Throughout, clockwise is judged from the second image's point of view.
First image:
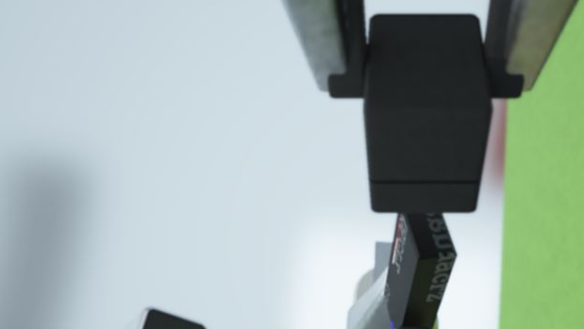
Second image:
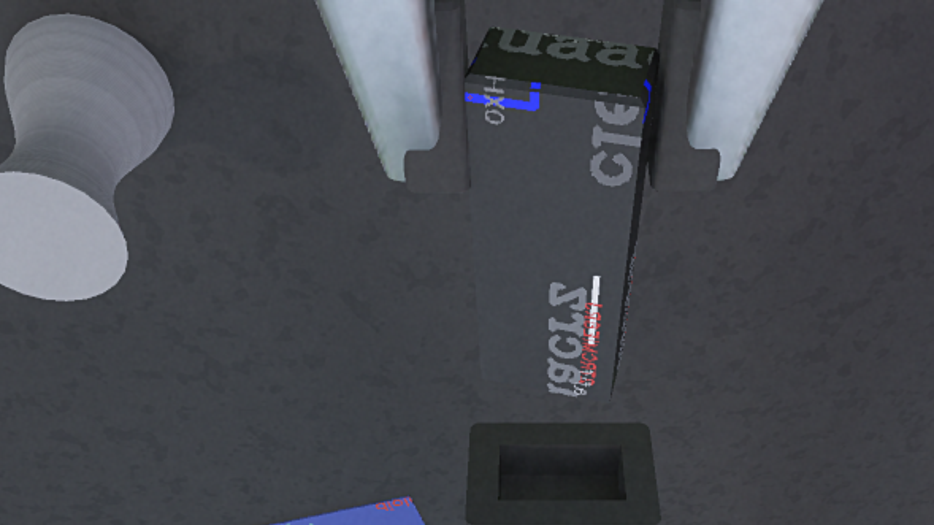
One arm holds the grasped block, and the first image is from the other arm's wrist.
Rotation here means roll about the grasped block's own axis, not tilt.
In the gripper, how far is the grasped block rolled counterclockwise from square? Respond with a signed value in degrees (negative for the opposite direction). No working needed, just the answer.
-14

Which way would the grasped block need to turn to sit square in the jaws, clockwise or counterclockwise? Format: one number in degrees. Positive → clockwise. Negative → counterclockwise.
-14
